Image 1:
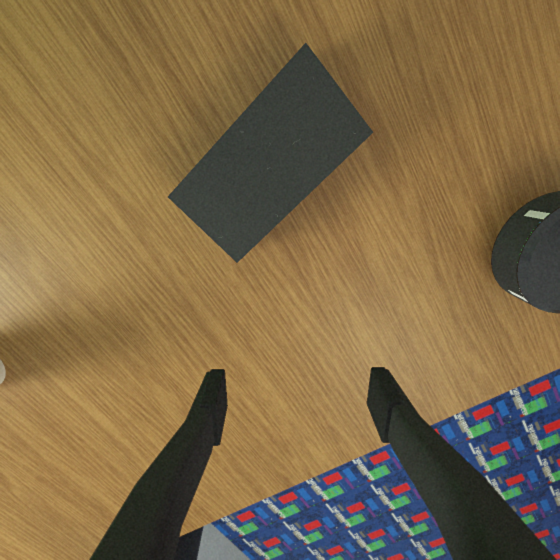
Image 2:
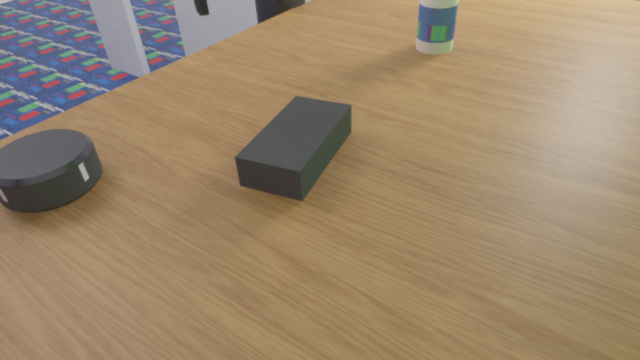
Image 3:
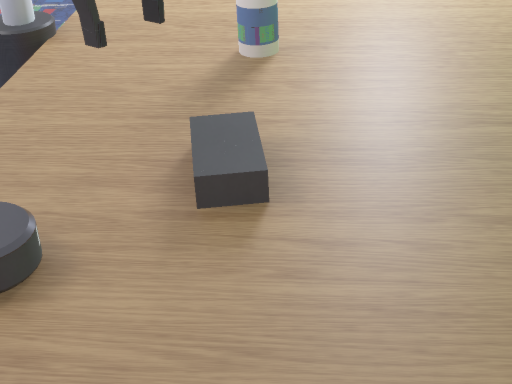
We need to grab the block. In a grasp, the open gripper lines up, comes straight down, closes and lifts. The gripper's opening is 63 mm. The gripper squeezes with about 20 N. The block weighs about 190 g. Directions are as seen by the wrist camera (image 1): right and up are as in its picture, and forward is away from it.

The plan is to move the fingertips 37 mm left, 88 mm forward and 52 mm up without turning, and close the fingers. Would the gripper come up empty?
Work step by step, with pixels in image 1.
Open fingertips: (197, 273) and (283, 273)
Their height above the table: 15 mm
Way in: clear.
Between the pads: nothing. They close 4 mm to the side of it.
Answer: Yes
